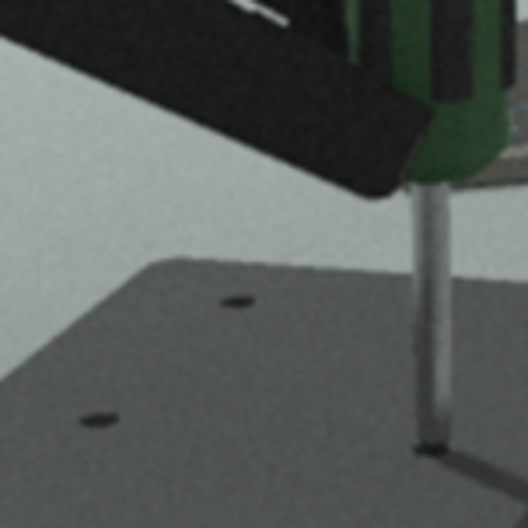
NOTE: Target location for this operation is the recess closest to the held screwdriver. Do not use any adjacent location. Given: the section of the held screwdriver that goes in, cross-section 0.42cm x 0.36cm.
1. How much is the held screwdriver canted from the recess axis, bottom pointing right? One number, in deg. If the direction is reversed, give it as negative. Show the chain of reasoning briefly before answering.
Bottom at (433, 437)
30 mm back along its center line: (430, 176)
If it were straight, that would be at (418, 179)
The difference has a component of 11.8 px right
At about 9.28 px/mm, that's 11.8 / 9.28 = 1.3 mm
Its top leans asin(1.3 / 30) = 2° that way, so its bottom points left
Answer: -2

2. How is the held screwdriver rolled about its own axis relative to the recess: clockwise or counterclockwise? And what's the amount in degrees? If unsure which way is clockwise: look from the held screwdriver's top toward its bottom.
Can't tell exactly from this view: somewhere between 37° clockwise and 6° counterclockwise. A closer look or another angle would help.

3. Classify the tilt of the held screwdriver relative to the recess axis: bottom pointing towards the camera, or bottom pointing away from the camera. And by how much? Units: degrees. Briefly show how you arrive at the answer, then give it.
If it were straight, the held screwdriver would be seen about 68° from end-on
It's seen about 70° from end-on
Its top leans 70 - 68 = 2° away from the camera, so its bottom points towards the camera
Answer: 2° towards
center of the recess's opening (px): (433, 449)
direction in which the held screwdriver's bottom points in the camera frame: [0.00, 0.97, 0.25]
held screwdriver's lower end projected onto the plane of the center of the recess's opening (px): (433, 449)
